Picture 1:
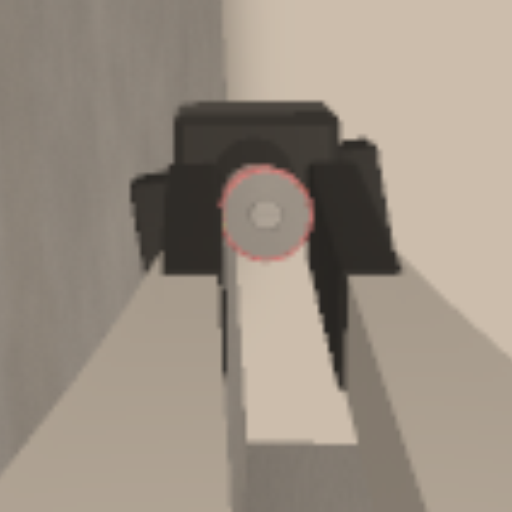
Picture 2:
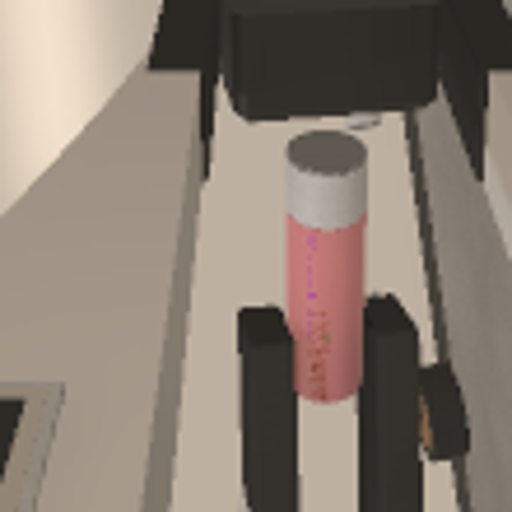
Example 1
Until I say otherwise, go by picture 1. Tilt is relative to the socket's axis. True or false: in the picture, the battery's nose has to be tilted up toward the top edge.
True
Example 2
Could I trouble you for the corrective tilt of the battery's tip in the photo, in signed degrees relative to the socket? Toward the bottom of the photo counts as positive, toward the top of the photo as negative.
-10°
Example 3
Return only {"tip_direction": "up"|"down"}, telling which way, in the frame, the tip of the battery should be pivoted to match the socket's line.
{"tip_direction": "up"}
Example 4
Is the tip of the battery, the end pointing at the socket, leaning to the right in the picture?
Yes
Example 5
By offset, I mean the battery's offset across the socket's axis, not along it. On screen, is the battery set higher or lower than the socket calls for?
lower
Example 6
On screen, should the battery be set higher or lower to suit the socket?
higher
